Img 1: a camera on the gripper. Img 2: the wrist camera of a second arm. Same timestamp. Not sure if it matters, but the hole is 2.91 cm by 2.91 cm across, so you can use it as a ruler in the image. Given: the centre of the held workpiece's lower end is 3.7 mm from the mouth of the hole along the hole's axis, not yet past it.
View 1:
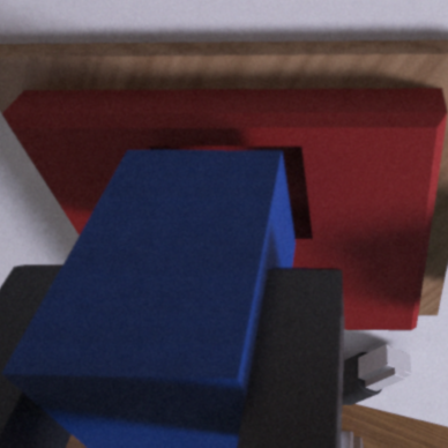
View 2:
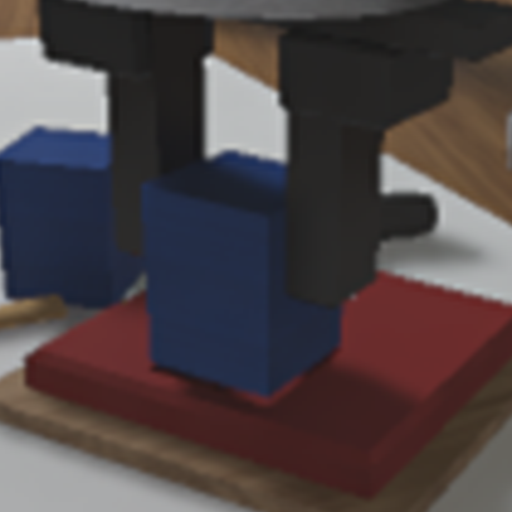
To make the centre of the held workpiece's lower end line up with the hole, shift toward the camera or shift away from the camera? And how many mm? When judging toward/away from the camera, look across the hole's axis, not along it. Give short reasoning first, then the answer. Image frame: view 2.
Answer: View 2: leading end at (248, 352), hole at (247, 359)
View 1: leading end at (218, 200), hole at (238, 196)
Let g be the gap along the axis, d the offset away from view 2's camera, and s the offset to the right in view 2
s ≈ 0.3 mm
In view 2 it looks 1.4 mm out along the axis: 0.89 g + 0.46 d = 1.4
In view 1 it looks -3.4 mm across the axis (right is positive): 0.8 d - 0.6 s = -3.4
Solving: g = 3.7 mm, d = -4.0 mm
Final answer: 4.0 mm away

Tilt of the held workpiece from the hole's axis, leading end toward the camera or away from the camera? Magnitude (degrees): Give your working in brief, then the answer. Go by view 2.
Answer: If it were straight, the held workpiece would be seen about 63° from end-on
It's seen about 63° from end-on
Its back end leans 63 - 63 = 0°
Final answer: 0 degrees

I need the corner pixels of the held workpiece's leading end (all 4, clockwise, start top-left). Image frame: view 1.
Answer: (127, 149), (281, 150), (295, 243), (167, 241)

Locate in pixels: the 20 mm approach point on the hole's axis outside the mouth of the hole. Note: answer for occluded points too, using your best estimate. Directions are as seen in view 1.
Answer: (214, 287)

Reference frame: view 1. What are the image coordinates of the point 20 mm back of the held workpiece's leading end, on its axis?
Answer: (189, 297)

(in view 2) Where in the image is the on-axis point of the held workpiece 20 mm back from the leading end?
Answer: (247, 262)

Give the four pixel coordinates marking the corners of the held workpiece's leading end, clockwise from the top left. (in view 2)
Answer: (149, 361), (230, 312), (341, 343), (268, 398)

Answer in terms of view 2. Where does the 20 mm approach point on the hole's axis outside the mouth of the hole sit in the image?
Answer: (246, 271)

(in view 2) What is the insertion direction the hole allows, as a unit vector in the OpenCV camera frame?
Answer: [-0.07, 0.88, 0.46]

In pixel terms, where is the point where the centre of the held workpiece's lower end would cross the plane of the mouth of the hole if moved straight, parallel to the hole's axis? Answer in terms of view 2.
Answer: (248, 368)

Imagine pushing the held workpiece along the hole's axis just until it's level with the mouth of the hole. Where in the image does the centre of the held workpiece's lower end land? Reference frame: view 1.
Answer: (223, 186)

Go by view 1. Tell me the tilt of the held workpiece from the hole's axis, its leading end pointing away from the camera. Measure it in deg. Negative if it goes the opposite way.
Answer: 0

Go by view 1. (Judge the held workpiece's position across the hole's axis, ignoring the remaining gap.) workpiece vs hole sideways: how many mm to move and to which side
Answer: 3.4 mm, right

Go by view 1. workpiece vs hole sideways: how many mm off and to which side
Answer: 3.4 mm, left
